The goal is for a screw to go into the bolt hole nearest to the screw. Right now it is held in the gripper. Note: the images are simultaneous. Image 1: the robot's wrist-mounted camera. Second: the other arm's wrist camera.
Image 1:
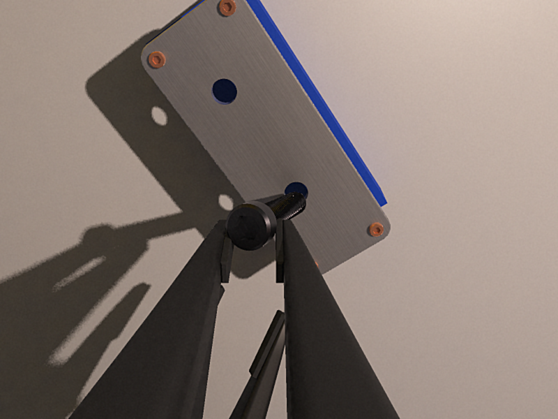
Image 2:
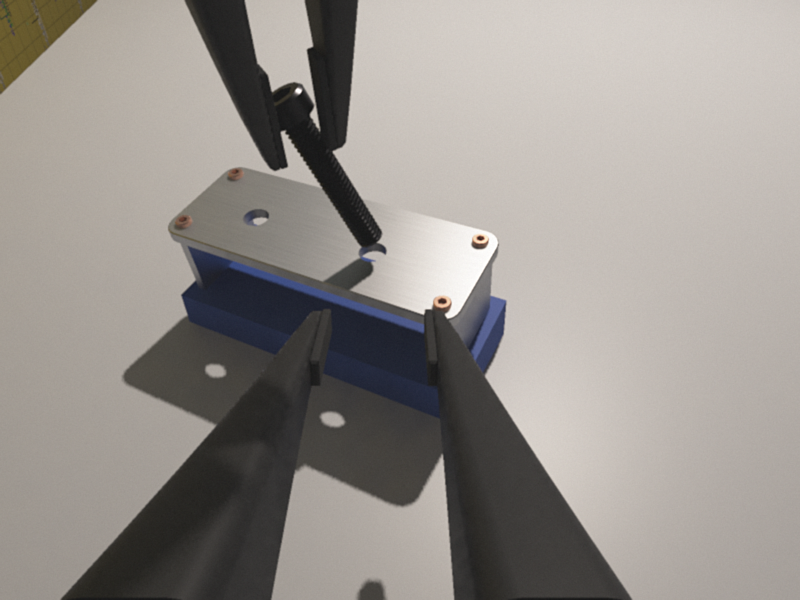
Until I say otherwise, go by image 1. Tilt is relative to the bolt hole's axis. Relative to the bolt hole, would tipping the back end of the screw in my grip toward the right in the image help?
Yes
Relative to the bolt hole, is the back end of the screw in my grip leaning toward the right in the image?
No
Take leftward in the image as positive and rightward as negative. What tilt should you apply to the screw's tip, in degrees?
15.7°
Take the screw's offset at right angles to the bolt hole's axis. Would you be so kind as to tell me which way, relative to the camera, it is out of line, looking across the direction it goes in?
Away from the camera
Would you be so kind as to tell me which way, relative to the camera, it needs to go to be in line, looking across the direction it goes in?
Toward the camera
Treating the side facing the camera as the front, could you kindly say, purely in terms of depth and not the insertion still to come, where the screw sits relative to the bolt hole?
Behind it
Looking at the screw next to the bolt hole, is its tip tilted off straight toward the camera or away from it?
Its tip is tilted off away from the camera.
